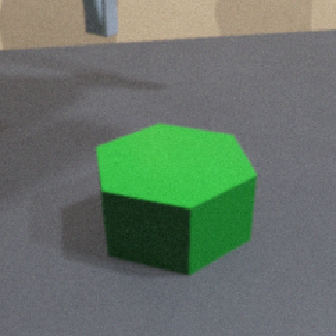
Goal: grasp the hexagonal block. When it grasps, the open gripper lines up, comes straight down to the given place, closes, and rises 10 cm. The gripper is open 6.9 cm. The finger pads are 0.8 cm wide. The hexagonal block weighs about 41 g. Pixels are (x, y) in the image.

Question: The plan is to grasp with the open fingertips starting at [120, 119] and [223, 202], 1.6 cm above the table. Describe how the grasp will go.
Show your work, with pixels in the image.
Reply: Way in: a finger hits the hexagonal block at [219, 190].
Answer: A finger hits the hexagonal block on the way in.
